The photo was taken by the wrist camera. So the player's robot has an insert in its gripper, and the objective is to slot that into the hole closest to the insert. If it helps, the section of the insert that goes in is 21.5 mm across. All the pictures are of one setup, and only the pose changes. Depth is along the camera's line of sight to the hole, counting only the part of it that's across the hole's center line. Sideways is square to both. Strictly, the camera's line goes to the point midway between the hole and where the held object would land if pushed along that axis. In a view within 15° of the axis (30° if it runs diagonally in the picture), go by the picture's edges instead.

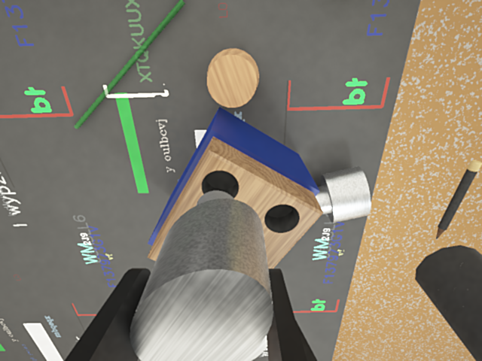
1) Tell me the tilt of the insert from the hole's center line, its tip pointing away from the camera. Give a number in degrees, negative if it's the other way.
0.0
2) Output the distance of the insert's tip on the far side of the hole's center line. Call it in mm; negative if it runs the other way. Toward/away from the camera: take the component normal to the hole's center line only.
0.0
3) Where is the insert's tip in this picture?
[217, 207]
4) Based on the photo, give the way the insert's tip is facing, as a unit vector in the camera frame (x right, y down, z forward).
[0.00, -0.45, 0.89]

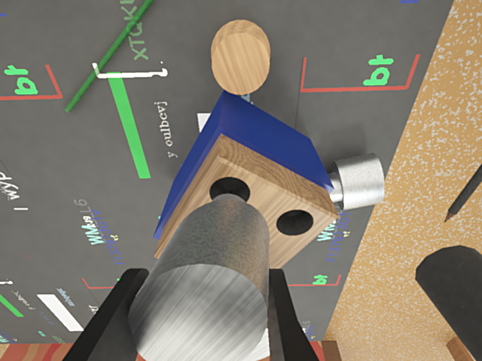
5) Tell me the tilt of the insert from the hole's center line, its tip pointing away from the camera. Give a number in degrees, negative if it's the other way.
11.2
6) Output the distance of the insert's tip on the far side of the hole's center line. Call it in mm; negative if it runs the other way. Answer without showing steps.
3.2
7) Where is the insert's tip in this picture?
[229, 211]
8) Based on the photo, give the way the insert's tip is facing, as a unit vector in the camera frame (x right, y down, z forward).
[0.13, -0.41, 0.90]

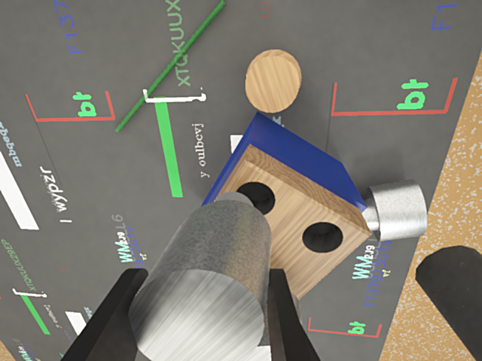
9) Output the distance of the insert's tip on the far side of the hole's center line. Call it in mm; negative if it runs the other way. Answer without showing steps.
1.9
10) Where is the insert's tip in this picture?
[234, 208]
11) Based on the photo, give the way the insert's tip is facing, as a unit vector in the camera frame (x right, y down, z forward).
[0.18, -0.44, 0.88]

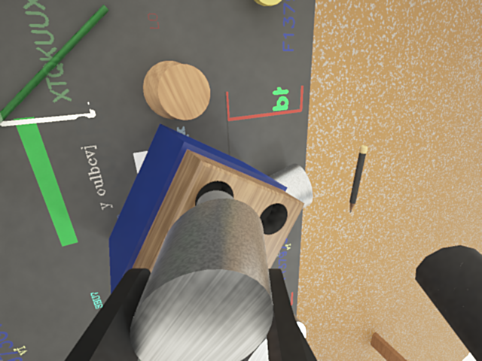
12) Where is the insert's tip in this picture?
[217, 207]
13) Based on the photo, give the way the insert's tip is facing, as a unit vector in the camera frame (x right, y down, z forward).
[0.00, -0.45, 0.89]
